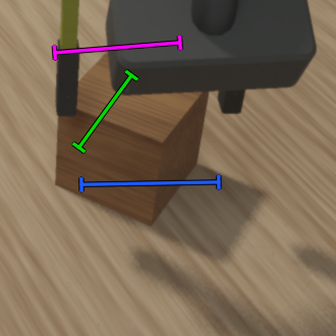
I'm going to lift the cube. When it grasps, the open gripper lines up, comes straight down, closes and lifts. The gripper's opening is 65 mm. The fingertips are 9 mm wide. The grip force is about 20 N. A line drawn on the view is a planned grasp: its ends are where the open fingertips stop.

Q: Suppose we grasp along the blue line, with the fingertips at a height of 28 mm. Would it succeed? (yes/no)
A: no
